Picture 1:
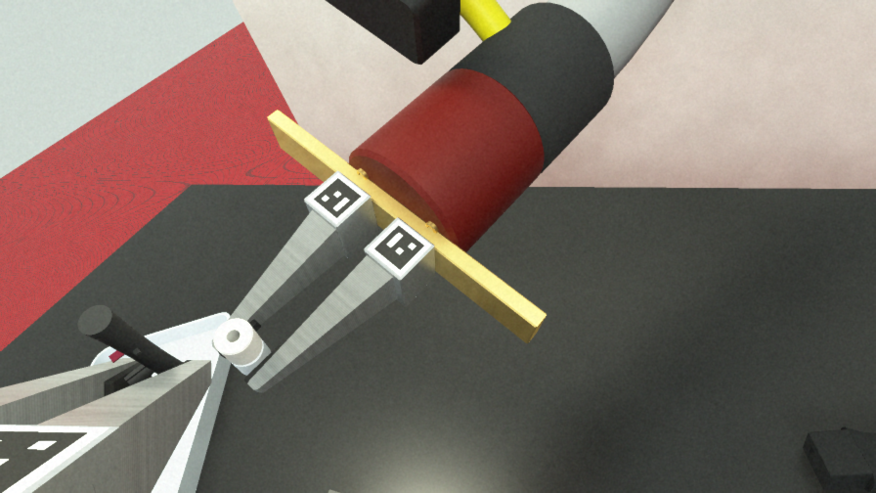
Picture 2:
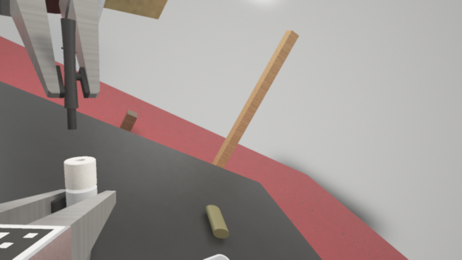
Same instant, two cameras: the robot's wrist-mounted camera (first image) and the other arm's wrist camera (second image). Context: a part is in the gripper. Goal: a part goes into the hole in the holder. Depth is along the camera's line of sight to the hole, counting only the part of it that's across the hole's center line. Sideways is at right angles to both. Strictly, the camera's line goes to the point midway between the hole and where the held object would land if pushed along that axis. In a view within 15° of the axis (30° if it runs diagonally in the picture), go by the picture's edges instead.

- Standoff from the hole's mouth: 10.1 mm
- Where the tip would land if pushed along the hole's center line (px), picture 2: (73, 150)
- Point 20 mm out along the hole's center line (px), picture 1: (208, 309)
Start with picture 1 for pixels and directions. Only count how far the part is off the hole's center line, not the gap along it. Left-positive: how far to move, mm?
-1.4 mm
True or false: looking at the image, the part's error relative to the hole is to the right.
False
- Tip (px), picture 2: (72, 129)
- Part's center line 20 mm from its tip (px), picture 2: (70, 84)
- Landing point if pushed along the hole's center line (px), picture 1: (214, 397)
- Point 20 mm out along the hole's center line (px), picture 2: (77, 110)
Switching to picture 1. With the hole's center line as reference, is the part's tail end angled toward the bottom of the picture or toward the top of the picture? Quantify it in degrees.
0 deg
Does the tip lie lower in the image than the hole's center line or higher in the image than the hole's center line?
Lower
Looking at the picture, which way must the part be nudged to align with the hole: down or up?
Up
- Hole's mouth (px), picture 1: (233, 335)
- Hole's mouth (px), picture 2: (80, 159)
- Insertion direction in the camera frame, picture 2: [-0.04, 0.99, 0.15]
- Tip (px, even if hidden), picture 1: (200, 388)
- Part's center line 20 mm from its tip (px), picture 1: (165, 365)
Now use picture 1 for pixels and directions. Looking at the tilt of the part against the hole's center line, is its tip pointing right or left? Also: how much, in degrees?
1 deg right
